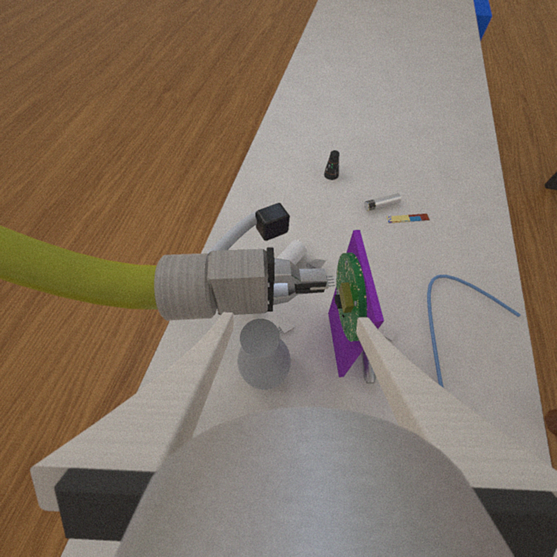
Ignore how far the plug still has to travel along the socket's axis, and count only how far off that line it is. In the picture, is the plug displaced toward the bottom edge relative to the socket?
No
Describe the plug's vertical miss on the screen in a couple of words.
Too far up
